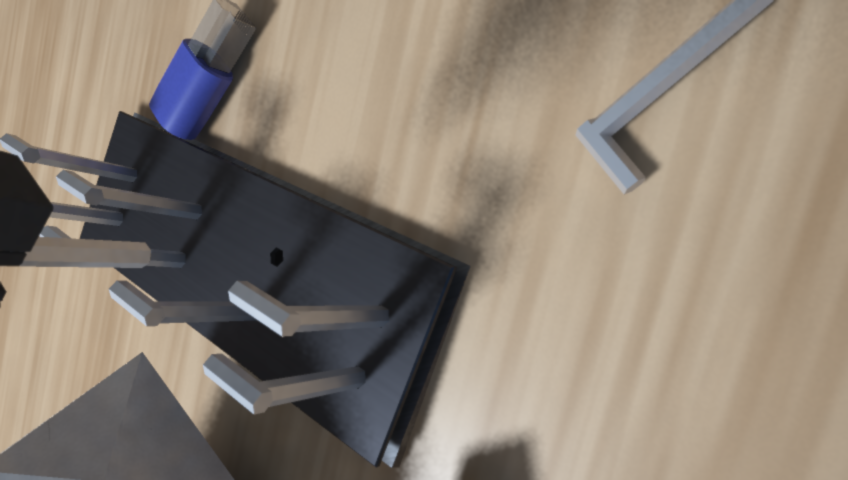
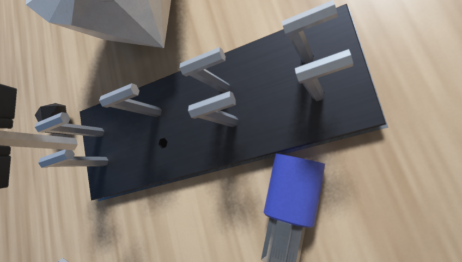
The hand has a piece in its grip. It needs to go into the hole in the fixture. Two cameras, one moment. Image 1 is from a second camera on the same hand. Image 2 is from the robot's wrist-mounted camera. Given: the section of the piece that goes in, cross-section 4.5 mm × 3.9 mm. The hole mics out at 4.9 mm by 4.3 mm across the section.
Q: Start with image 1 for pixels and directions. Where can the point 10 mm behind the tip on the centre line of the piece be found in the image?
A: [86, 253]

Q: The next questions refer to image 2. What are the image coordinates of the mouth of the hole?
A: [162, 143]

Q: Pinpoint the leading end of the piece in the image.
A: [73, 144]

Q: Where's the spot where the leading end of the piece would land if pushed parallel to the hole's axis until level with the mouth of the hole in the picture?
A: [148, 148]

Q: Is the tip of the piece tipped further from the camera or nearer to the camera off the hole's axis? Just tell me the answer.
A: nearer

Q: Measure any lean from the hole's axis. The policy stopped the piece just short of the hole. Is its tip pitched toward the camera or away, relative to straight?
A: Its tip is pitched toward the camera.

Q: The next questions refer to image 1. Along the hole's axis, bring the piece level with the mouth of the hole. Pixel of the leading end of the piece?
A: [298, 267]

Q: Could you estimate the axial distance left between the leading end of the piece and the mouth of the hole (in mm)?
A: 38

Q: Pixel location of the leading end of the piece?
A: [144, 255]

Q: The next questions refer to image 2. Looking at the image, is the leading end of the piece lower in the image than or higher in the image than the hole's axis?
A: lower

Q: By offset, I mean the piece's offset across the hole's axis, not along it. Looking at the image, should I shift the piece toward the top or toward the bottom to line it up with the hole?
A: Shift it toward the top of the image.

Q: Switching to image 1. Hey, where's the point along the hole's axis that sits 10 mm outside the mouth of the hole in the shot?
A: [244, 253]

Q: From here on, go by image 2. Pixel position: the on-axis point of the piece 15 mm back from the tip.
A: [25, 140]

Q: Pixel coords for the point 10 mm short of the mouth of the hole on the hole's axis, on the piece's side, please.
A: [148, 141]

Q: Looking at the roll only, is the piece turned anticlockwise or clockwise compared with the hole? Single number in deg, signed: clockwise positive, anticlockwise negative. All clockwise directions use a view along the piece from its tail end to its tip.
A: 17

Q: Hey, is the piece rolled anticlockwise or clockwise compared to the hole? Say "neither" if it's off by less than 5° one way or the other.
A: clockwise

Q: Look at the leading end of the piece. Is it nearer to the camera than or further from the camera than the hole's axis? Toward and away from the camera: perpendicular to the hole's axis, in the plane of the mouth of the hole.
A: further

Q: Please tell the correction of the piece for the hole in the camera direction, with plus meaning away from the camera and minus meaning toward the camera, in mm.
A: -7 mm

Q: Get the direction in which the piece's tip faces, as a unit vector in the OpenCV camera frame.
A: [0.42, 0.11, 0.90]

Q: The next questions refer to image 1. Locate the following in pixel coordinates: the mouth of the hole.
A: [276, 257]

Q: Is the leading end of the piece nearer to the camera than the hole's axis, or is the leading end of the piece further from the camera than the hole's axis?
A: nearer

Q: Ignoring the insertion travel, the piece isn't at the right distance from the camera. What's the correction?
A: Move it farther from the camera.

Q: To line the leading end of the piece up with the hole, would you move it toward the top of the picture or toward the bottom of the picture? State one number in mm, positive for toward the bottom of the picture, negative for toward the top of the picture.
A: -2

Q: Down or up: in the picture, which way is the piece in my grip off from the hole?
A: down
